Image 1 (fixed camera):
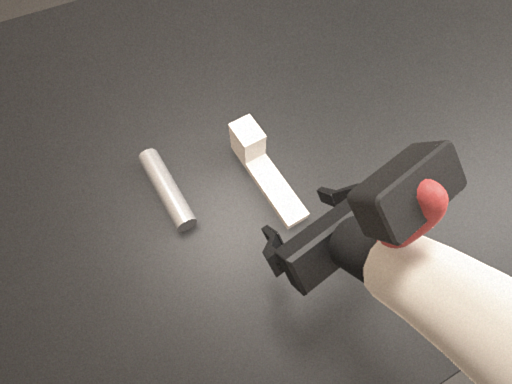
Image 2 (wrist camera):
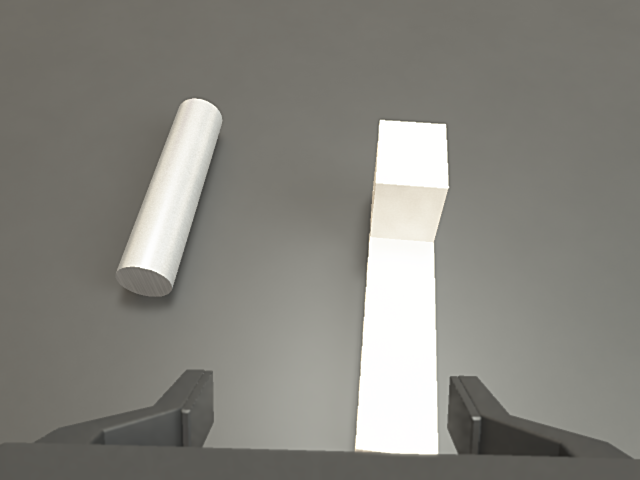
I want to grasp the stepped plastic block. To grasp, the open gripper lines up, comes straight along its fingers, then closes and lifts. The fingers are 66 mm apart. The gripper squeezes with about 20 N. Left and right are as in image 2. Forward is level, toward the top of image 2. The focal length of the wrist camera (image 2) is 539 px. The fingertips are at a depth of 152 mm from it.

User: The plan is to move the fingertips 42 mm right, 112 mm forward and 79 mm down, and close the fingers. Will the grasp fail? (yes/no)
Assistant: yes

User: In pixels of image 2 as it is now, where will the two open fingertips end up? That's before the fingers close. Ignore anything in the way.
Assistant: [344, 242] and [471, 244]

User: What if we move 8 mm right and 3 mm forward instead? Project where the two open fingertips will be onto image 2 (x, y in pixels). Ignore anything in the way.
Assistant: [244, 385] and [476, 390]

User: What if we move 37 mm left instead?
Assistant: [84, 396] and [317, 402]
